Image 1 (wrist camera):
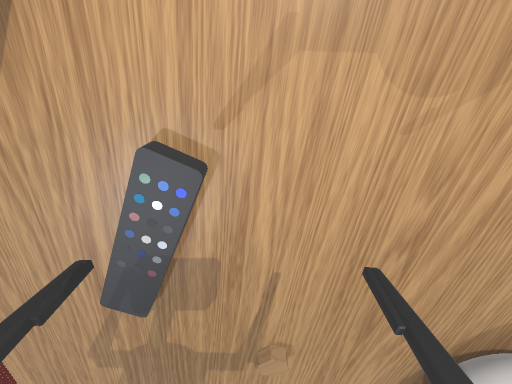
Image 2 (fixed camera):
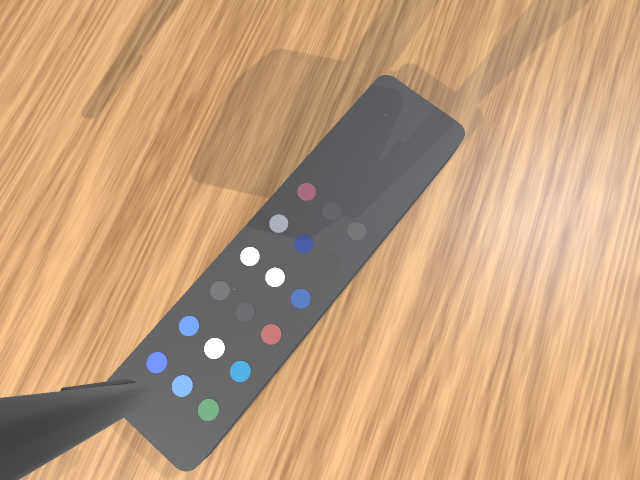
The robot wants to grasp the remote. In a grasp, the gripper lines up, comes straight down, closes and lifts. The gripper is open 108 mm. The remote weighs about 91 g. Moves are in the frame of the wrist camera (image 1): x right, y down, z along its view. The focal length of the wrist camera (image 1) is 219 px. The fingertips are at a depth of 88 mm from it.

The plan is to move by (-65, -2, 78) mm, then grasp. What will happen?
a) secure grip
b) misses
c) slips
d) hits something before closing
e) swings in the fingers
a

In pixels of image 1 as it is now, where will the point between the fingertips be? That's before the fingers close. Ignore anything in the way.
(155, 228)

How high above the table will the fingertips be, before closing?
9 mm

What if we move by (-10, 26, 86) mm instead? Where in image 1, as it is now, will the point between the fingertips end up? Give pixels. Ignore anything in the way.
(228, 263)

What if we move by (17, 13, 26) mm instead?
(267, 274)

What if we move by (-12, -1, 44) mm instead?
(216, 239)

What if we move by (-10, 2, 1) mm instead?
(204, 270)

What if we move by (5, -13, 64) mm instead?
(247, 215)

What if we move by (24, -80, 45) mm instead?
(276, 110)

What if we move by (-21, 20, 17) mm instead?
(188, 296)

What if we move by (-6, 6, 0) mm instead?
(213, 281)
